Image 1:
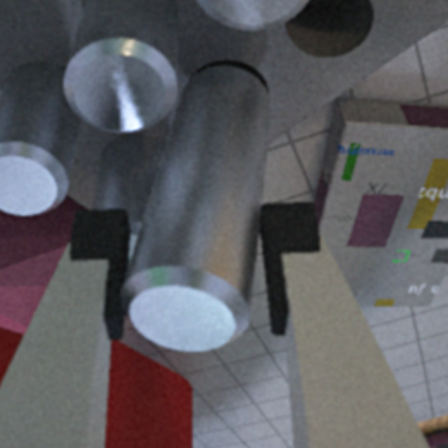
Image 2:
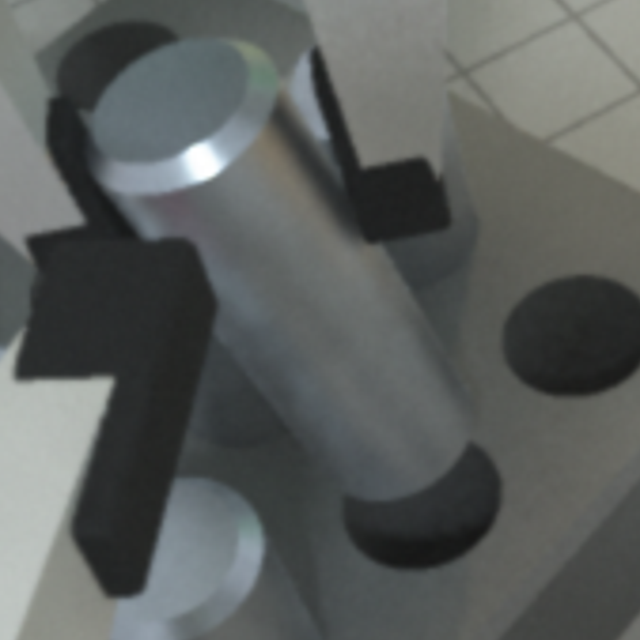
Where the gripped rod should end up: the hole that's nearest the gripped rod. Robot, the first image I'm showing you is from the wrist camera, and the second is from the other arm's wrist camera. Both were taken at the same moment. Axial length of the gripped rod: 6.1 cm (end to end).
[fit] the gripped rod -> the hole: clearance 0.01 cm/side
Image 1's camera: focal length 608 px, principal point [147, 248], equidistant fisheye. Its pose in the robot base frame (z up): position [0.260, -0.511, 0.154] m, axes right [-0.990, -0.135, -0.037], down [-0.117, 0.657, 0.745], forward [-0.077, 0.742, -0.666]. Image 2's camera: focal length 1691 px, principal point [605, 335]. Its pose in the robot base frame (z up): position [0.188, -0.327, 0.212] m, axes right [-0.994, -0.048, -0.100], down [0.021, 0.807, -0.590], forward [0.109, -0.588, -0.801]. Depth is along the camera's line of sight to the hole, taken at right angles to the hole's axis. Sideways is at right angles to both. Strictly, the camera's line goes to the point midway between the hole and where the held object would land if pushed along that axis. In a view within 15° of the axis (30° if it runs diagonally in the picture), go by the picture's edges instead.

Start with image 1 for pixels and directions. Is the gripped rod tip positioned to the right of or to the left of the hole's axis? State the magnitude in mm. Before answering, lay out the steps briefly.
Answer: Tip at [226, 100], hole at [226, 96]
Gap along the axis ≈ 8.0 mm
Pushed straight in, it lands at [224, 81]
Its miss has a component of 0.6 px to the left
Scale that way ≈ 4.23 px/mm
Offset = 0.6 / 4.23 = 0.1 mm
Answer: left, 0.1 mm

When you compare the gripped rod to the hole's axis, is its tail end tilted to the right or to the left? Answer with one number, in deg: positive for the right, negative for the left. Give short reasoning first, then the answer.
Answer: Tip at [226, 100]
50 mm back along its center line: [193, 266]
If it were straight, that would be at [243, 274]
The difference has a component of 49.2 px to the left
At about 6.11 px/mm, that's 49.2 / 6.11 = 8.1 mm
Its tail end leans asin(8.1 / 50) = 9° that way, so its tip points to the right
Answer: -9

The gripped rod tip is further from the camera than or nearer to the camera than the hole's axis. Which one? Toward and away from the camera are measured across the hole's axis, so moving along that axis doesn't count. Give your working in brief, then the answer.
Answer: Image 1: tip at [226, 100], hole at [226, 96]
Image 2: tip at [401, 438], hole at [421, 499]
Let g be the gap along the axis, d the offset away from image 1's camera, and s the offset to the right in image 1
s ≈ -0.1 mm
In image 1 it looks 1.0 mm out along the axis: 0.56 g + 0.83 d = 1.0
In image 2 it looks 7.9 mm out along the axis: 0.54 g - 0.84 d - 0.08 s = 7.9
Solving: g = 8.0 mm, d = -4.2 mm
Answer: nearer

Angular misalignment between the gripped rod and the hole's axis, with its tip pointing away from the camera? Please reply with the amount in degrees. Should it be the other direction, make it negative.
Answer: 3

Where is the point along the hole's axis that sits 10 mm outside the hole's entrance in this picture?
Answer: [229, 120]

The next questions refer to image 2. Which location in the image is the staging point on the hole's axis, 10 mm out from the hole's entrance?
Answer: [406, 456]

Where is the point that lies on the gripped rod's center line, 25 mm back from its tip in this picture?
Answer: [321, 320]

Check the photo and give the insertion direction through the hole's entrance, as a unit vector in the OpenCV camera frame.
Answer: [0.10, 0.59, 0.80]

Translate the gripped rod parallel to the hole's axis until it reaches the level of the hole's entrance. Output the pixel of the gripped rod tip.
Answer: [414, 472]
